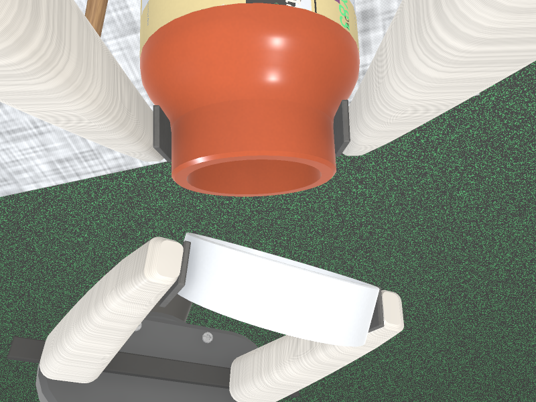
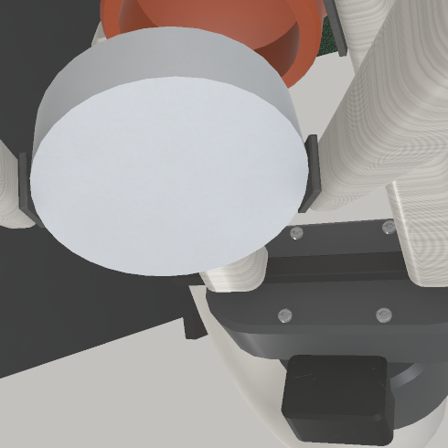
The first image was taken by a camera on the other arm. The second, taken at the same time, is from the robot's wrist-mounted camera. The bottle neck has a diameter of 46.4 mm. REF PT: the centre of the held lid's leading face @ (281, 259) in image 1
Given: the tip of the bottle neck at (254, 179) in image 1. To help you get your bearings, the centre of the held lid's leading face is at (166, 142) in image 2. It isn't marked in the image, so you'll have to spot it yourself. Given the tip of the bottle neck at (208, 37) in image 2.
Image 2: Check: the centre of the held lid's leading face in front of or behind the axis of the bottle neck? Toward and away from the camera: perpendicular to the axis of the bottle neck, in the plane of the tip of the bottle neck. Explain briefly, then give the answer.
Image 2: leading end at (166, 142), bottle neck at (208, 37)
Image 1: leading end at (281, 259), bottle neck at (254, 179)
Let g be the gap along the axis, d the offset away from image 2's camera, and s the offset to the right in image 2
s ≈ -3.9 mm
In image 2 it looks 21.3 mm out along the axis: 0.74 g + 0.68 d + 0.01 s = 21.3
In image 1 it looks 21.6 mm out along the axis: 0.97 g - 0.22 d - 0.13 s = 21.6
Solving: g = 23.1 mm, d = 6.2 mm
Answer: Behind
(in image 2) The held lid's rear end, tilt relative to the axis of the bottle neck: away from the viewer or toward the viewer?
Toward
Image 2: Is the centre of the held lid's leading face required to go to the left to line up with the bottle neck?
No
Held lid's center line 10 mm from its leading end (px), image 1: (271, 295)
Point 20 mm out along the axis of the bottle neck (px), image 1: (256, 249)
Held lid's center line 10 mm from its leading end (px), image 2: (169, 177)
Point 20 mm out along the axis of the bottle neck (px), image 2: (192, 115)
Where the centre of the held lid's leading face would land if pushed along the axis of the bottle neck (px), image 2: (185, 54)
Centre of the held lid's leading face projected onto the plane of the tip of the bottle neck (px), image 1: (278, 175)
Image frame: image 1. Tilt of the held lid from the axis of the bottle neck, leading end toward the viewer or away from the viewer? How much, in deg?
7° toward
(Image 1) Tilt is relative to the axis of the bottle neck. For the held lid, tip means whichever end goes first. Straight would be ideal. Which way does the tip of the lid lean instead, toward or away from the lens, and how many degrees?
Toward the lens, 7°
